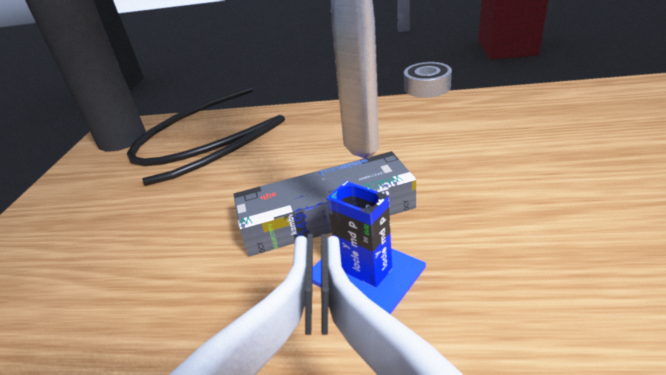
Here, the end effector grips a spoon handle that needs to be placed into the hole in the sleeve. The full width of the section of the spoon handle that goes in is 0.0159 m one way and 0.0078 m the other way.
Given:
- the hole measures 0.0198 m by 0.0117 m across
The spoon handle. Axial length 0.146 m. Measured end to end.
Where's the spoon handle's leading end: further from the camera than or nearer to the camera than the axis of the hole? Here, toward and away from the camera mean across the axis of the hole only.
further
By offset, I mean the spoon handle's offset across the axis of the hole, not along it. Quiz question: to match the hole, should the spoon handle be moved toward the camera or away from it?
Toward it
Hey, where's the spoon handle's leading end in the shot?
(361, 153)
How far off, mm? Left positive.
-3.6 mm
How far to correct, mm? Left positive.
3.6 mm
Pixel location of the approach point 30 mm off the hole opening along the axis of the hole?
(350, 135)
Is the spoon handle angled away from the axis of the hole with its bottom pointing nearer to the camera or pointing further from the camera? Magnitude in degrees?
1° further
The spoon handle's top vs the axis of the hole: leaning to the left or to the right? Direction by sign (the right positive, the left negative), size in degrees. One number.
+1
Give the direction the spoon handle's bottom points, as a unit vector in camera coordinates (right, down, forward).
[0.11, 0.79, 0.60]
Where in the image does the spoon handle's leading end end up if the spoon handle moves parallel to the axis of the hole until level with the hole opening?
(364, 189)
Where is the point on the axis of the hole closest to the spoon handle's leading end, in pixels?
(353, 161)
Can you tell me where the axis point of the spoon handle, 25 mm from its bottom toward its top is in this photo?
(357, 97)
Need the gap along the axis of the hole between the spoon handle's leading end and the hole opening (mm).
18.1
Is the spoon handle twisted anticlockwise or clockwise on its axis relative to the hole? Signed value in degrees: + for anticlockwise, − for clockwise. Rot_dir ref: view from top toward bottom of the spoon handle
0
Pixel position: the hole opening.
(357, 196)
